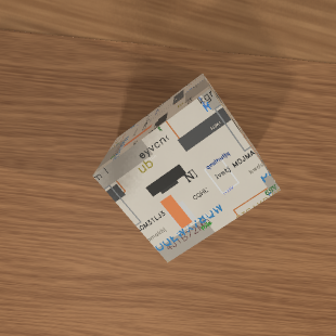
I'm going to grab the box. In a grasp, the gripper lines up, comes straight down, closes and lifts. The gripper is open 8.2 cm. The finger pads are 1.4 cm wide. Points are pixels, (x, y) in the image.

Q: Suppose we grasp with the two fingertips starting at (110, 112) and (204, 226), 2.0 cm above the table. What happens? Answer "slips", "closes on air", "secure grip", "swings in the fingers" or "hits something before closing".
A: secure grip
